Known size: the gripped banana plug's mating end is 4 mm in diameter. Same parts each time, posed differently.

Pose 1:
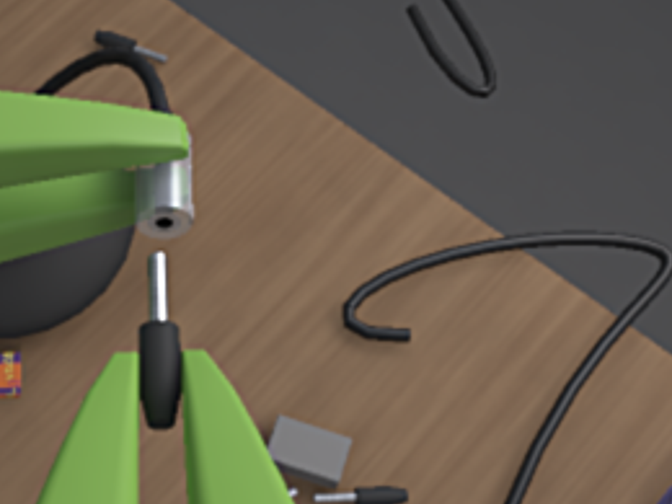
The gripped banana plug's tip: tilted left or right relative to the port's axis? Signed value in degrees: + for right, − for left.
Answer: 0

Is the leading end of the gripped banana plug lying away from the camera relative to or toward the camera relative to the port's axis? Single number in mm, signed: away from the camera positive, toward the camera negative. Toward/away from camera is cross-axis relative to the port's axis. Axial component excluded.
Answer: -5.3
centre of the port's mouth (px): [164, 222]
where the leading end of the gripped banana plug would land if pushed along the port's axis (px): [156, 208]

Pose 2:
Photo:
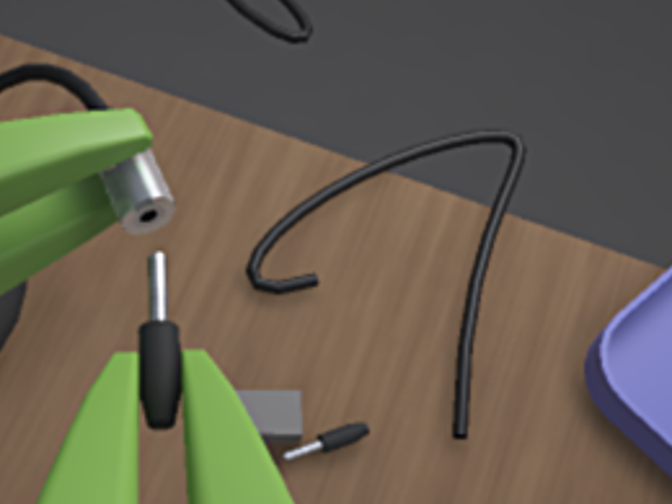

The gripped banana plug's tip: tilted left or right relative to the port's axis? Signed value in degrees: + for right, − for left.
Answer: 19

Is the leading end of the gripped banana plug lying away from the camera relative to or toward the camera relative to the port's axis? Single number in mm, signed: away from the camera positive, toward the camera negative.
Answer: -2.0
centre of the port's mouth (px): [148, 216]
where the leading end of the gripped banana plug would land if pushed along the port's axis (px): [138, 214]

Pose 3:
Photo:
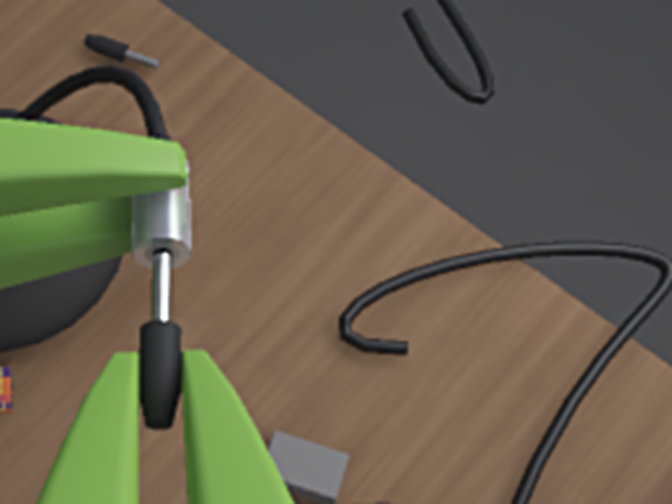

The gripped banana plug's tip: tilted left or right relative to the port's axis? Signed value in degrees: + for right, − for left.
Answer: 2

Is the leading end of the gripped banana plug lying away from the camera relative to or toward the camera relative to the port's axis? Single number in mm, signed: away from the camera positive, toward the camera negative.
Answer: 0.0
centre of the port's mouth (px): [162, 253]
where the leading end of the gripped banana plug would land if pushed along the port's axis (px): [161, 253]

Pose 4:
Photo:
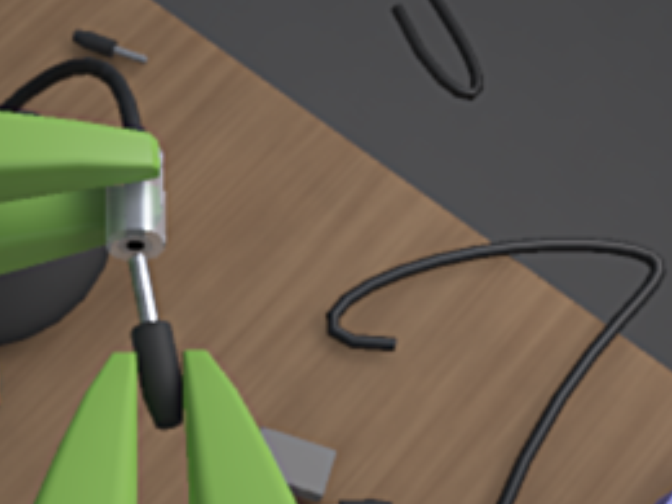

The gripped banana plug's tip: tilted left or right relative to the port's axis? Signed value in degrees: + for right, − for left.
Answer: -9

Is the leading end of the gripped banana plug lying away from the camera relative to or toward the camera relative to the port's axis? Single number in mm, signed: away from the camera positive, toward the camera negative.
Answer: 1.8
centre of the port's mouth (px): [135, 245]
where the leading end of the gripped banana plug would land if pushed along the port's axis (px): [136, 249]

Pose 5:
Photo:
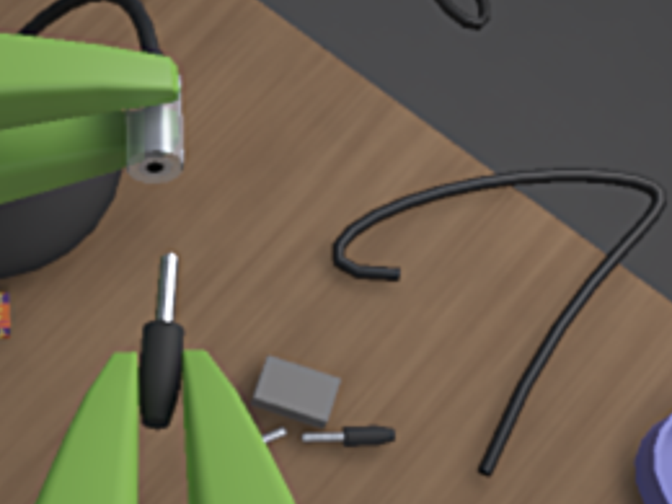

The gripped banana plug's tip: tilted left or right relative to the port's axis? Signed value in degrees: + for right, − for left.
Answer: 5

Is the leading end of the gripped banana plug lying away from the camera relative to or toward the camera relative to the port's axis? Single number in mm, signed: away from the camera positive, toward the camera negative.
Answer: 0.6
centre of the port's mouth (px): [154, 167]
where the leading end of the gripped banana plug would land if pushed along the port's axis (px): [166, 168]

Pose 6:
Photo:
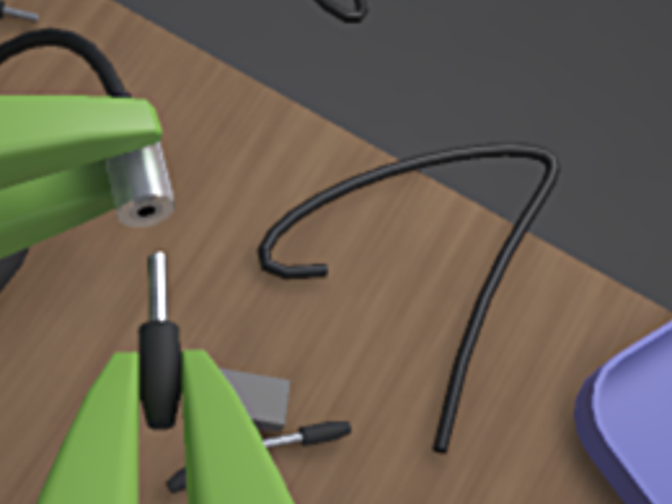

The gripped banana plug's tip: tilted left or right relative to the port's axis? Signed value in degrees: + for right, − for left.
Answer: 10

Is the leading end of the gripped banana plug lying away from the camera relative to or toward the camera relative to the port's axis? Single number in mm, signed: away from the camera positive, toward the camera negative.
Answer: 0.0
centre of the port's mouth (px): [146, 211]
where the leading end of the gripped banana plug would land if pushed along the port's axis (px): [146, 211]

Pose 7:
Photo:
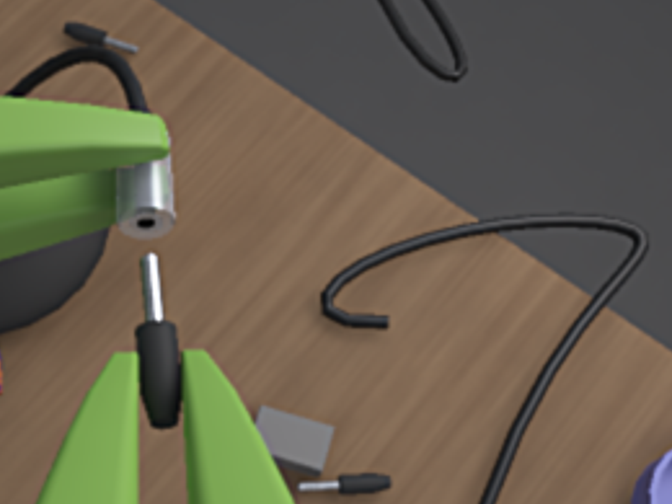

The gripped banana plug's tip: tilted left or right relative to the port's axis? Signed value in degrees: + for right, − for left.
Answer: -2

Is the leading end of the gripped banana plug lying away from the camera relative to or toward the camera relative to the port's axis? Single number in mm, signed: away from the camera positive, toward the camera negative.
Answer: -3.9
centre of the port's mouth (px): [146, 223]
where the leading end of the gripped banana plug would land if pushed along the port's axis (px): [146, 212]

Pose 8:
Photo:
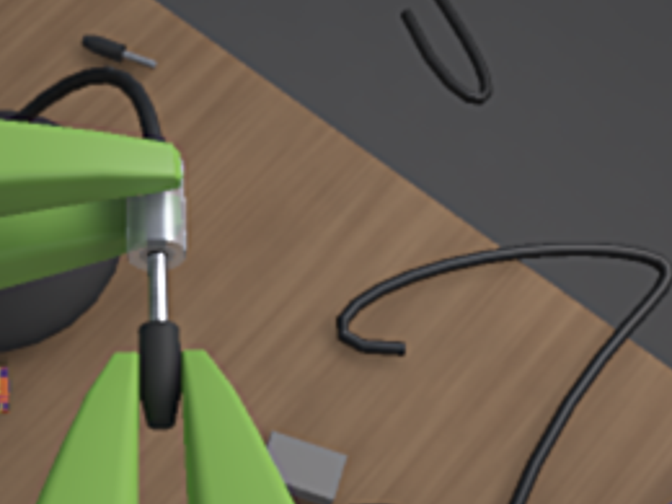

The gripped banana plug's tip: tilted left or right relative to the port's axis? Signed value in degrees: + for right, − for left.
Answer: 0

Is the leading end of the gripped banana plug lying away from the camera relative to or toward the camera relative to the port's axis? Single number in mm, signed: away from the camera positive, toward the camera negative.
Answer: 0.0
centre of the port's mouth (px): [156, 255]
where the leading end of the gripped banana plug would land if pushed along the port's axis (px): [156, 255]
